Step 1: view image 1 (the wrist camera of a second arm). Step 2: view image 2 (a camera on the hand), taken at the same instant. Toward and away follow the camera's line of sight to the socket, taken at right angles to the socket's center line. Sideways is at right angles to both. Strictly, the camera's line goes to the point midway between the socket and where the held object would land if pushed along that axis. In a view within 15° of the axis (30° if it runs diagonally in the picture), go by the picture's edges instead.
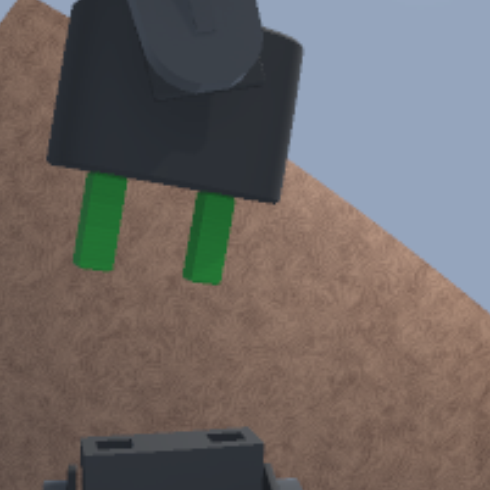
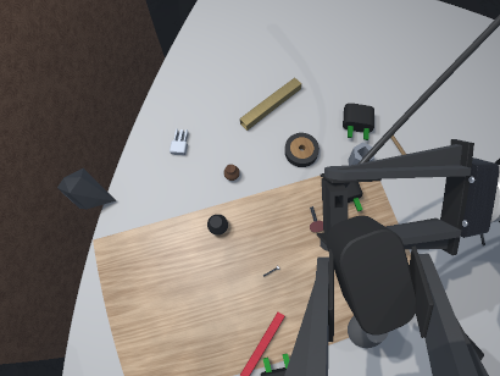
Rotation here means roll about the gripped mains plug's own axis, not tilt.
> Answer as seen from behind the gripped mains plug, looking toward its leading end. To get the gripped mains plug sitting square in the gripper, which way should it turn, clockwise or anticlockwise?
clockwise

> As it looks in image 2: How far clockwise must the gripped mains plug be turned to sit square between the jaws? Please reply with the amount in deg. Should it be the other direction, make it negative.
+16

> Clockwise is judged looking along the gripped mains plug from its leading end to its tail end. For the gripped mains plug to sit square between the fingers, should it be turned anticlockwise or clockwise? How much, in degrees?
16° anticlockwise

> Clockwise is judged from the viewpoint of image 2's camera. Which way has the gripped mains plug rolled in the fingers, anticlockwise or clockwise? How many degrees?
16° anticlockwise
